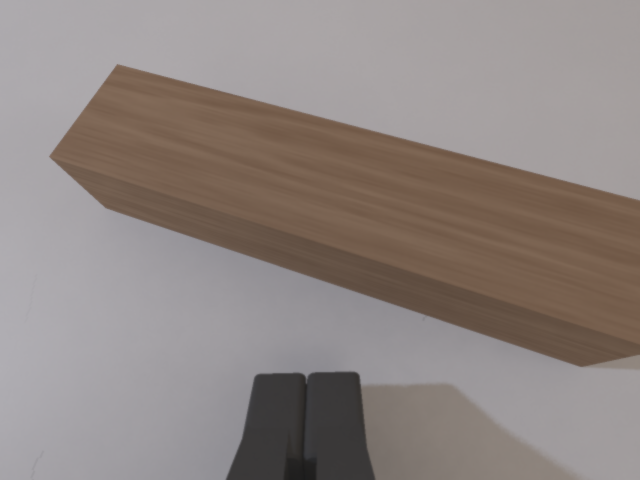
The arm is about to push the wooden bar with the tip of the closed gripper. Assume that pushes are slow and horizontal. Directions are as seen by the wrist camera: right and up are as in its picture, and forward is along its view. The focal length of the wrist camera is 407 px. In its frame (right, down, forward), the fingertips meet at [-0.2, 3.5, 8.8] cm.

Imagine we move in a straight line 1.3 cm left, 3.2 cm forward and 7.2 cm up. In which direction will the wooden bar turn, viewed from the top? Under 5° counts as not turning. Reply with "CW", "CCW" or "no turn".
CW
